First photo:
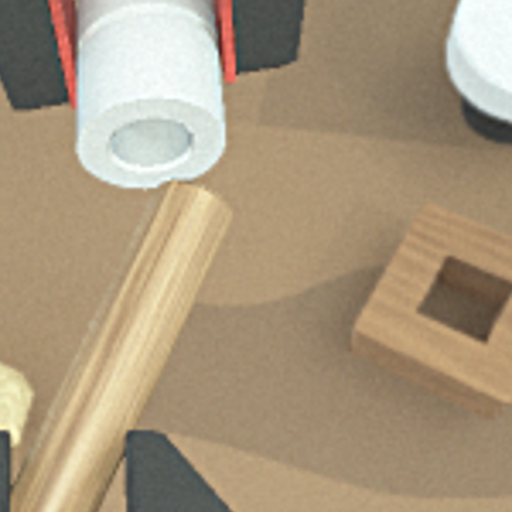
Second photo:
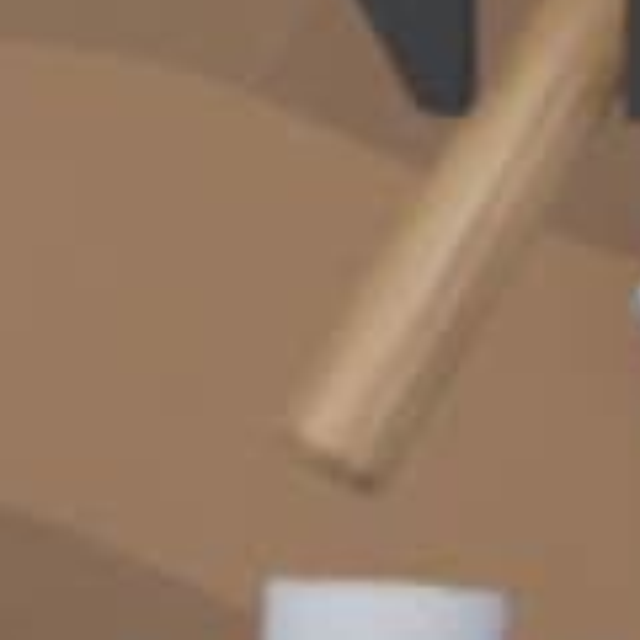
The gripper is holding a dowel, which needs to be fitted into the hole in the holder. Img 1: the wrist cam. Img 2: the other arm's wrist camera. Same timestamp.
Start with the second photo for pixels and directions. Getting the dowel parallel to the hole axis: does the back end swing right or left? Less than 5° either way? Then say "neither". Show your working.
Tip at (324, 470)
30 mm back along its center line: (548, 96)
If it were straight, that would be at (353, 26)
The difference has a component of 200.8 px right
At about 14.67 px/mm, that's 200.8 / 14.67 = 13.7 mm
Its back end leans asin(13.7 / 30) = 27° that way, so its tip points left
=> left
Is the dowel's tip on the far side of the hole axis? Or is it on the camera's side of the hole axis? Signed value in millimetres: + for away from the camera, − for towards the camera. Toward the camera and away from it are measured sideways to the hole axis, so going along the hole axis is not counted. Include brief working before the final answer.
The second photo: tip at (324, 470), hole at (386, 588)
The first photo: tip at (198, 196), hole at (150, 146)
Let g be the gap along the axis, d the offset away from the second photo's camera, and s the offset to the right in the second photo
s ≈ -4.6 mm
In the second photo it looks 7.5 mm out along the axis: 1.0 g + 0.04 d = 7.5
In the first photo it looks 5.3 mm out along the axis: 0.8 g + 0.59 d + 0.04 s = 5.3
Solving: g = 7.5 mm, d = -0.9 mm
=> -0.9
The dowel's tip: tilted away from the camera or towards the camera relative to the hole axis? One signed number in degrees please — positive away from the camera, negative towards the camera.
-6
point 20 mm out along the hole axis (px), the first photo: (158, 315)
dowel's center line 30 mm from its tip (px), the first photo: (70, 465)
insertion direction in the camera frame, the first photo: [0.00, -0.91, 0.41]
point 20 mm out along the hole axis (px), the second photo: (404, 290)
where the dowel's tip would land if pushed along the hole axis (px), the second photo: (316, 584)
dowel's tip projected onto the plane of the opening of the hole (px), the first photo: (193, 135)
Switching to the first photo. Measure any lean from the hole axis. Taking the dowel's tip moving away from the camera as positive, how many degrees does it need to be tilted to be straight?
7°
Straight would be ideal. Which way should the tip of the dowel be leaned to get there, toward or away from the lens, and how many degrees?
Away from the lens, 7°
